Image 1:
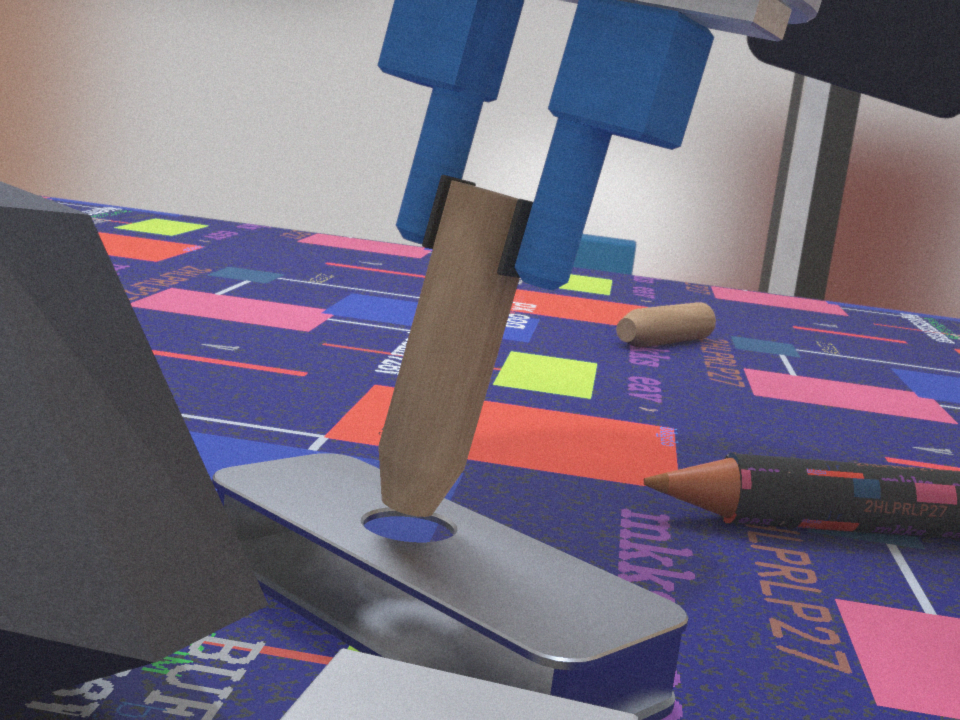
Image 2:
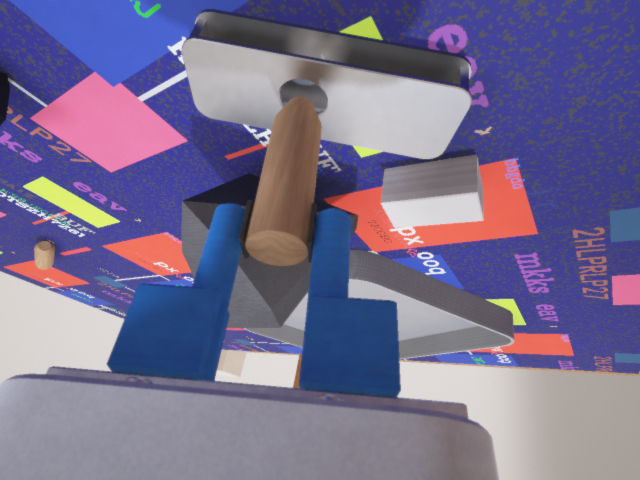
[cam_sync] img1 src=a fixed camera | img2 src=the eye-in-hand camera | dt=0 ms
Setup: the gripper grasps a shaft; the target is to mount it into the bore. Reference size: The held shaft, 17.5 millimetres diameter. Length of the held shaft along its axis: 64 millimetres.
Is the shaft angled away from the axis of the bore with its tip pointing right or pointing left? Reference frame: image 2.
Left
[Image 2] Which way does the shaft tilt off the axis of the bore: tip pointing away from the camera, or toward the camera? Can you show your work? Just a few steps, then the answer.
If it were straight, the shaft would be seen about 45° from end-on
It's seen about 36° from end-on
Its rear end leans 45 - 36 = 9° toward the camera, so its tip points away from the camera
So: Away
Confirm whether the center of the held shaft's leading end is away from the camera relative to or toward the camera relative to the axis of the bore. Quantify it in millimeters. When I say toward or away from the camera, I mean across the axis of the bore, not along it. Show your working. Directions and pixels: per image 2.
Image 2: tip at (300, 109), bore at (302, 100)
Image 1: tip at (407, 506), bore at (409, 524)
Let g be the gap along the axis, d the offset away from image 2's camera, and s the offset to the right in image 2
s ≈ 0.0 mm
In image 2 it looks 3.3 mm out along the axis: 0.69 g + 0.72 d = 3.3
In image 1 it looks 3.4 mm out along the axis: 0.94 g - 0.2 d - 0.28 s = 3.4
Solving: g = 3.8 mm, d = 0.9 mm
So: Away, 0.9 mm
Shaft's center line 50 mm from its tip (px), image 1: (476, 262)
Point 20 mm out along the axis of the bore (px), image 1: (419, 427)
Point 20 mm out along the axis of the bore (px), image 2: (292, 139)
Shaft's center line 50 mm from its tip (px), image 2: (283, 211)
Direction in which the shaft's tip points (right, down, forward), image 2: [0.09, -0.80, 0.59]
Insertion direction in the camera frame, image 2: [0.19, -0.86, 0.47]
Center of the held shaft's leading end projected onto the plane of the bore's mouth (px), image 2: (302, 101)
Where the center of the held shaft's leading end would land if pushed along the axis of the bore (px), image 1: (405, 524)
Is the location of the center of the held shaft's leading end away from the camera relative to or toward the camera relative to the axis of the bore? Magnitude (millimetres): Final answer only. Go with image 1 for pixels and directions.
Toward, 0.5 mm
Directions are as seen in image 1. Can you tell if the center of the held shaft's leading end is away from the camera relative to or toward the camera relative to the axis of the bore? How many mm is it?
Toward, 0.5 mm
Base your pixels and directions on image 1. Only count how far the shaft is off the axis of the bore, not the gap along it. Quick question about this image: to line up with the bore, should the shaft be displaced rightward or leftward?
It should be displaced rightward.
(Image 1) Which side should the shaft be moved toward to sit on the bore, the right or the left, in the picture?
right
